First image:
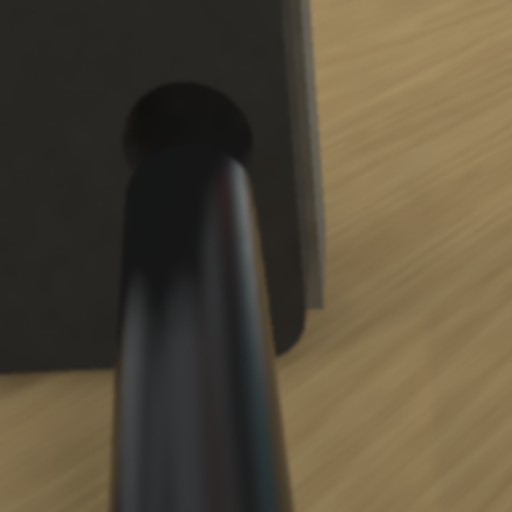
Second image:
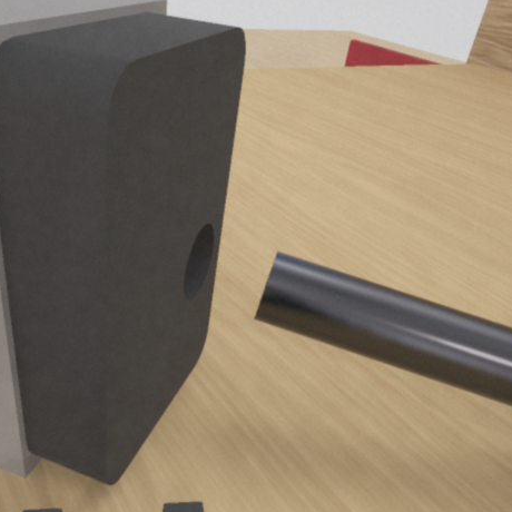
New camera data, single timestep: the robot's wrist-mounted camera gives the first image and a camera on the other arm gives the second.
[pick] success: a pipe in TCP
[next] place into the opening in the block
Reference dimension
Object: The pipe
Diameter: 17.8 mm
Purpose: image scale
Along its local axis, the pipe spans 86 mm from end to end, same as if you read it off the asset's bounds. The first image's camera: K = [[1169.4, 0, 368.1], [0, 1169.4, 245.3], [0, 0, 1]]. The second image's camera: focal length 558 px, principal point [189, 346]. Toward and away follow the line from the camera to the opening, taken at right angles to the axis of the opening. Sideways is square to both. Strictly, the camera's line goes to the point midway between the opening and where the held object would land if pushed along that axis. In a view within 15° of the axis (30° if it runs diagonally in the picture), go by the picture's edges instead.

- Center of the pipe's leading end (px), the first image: [189, 201]
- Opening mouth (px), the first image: [187, 144]
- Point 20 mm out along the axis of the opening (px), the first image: [170, 196]
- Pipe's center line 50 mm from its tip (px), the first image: [198, 441]
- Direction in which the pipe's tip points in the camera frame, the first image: [-0.15, -0.53, 0.84]
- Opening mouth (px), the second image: [199, 262]
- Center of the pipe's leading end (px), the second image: [265, 285]
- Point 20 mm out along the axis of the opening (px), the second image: [276, 284]
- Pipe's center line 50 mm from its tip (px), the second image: [464, 351]
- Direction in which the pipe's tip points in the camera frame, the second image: [-0.94, -0.33, 0.08]
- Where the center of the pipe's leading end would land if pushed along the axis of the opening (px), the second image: [201, 267]
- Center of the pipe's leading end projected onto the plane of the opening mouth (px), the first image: [203, 157]
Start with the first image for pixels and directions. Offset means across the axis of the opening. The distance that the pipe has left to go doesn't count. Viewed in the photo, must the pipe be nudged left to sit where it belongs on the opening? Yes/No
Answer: Yes
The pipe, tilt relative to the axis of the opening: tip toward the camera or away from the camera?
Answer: Toward
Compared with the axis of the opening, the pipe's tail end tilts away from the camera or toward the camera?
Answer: Away
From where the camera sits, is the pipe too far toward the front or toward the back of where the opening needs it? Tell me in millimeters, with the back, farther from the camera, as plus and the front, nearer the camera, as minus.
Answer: +1.3 mm
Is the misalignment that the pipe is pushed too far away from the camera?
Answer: Yes
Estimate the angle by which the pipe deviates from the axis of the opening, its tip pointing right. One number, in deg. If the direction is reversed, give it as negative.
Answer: -9.3
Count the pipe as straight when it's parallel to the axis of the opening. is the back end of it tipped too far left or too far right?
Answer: right
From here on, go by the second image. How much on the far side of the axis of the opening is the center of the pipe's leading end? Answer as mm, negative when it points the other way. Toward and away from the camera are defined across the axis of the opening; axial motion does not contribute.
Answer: +3.0
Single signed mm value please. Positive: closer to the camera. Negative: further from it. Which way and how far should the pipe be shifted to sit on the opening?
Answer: 3.0
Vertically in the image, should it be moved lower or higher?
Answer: Higher
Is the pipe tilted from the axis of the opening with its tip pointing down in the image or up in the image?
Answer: Up
